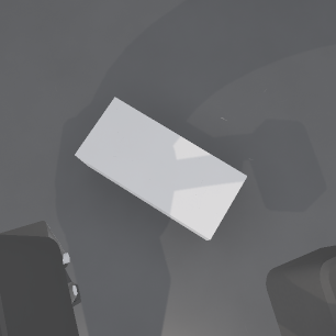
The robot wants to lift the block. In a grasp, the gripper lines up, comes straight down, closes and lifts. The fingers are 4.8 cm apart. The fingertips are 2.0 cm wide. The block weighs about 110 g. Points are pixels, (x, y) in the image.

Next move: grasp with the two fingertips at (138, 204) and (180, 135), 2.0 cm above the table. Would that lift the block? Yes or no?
Yes
